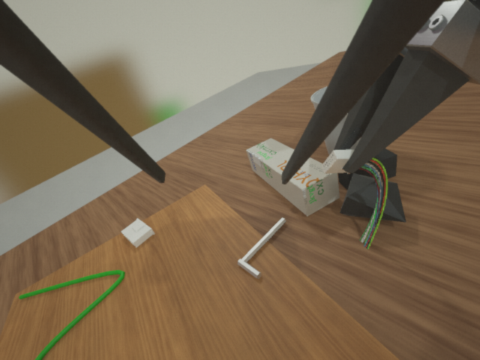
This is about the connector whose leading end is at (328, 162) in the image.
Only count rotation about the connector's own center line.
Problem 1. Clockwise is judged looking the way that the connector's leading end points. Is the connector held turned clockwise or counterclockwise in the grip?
counterclockwise
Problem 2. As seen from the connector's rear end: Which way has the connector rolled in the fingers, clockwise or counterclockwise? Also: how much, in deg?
counterclockwise, 28.0°
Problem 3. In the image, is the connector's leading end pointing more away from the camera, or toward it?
toward
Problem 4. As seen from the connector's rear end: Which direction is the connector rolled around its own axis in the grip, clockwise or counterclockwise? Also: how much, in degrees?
counterclockwise, 28.0°
